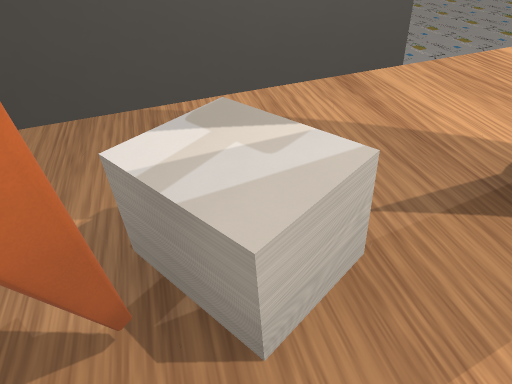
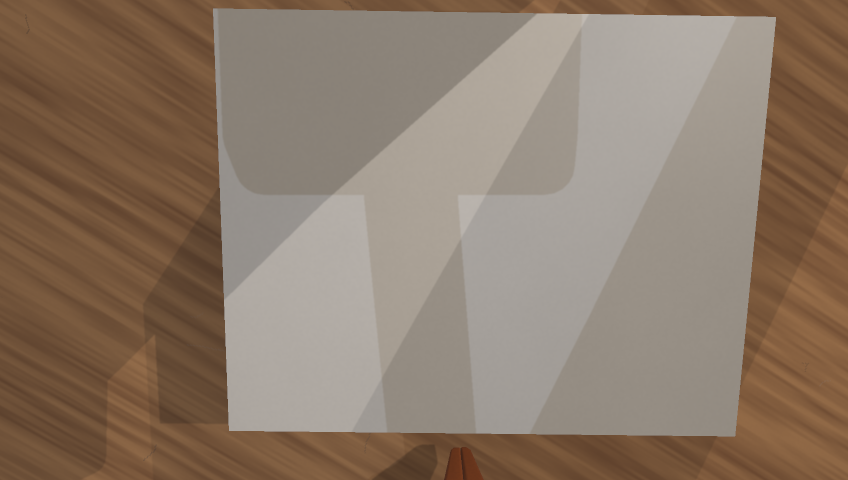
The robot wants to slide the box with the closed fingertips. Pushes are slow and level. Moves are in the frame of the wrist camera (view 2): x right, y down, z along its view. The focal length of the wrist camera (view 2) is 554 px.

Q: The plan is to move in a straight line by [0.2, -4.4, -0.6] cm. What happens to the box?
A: It slides along with almost no turn.

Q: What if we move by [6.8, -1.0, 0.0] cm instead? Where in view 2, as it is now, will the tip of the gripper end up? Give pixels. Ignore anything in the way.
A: [694, 419]
